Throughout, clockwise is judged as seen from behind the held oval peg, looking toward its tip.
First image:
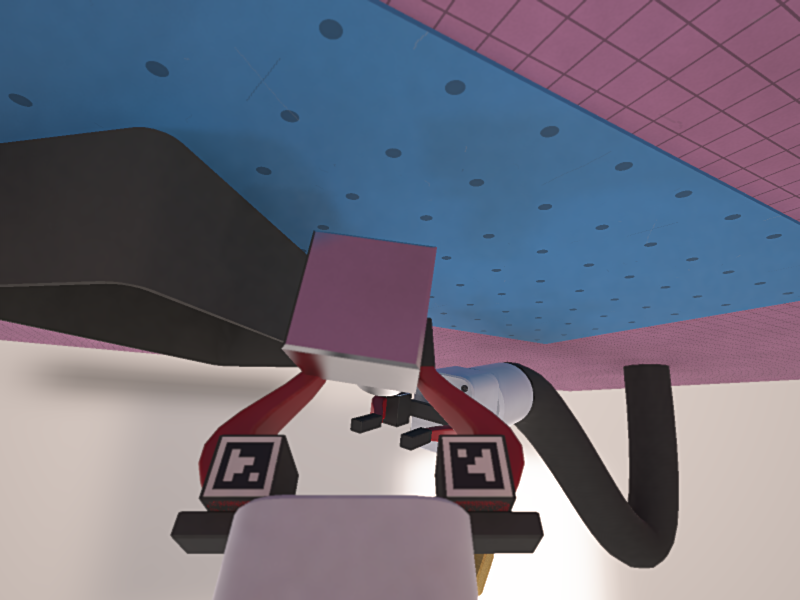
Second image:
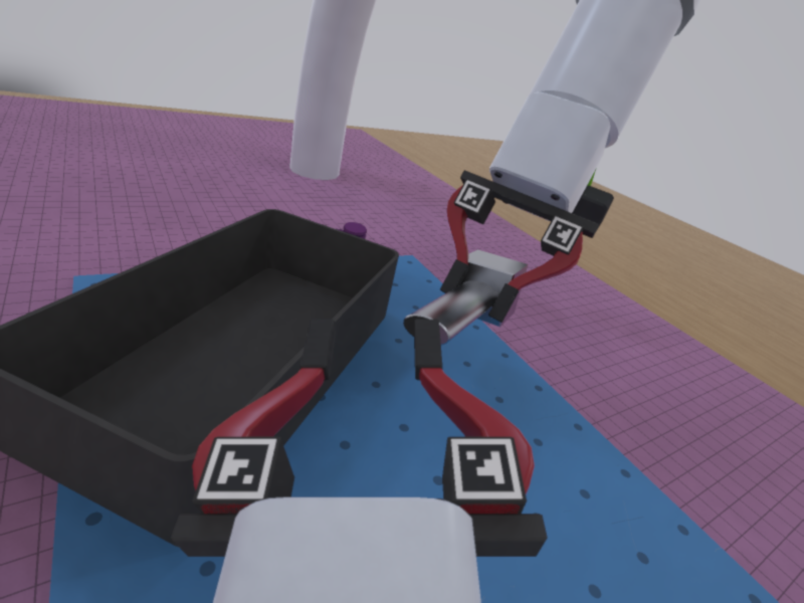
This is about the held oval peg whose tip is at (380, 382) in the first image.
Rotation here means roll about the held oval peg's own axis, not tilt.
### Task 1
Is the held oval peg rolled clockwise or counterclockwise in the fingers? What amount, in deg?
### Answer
Clockwise, 9 deg
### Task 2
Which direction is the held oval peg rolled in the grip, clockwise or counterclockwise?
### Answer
Clockwise
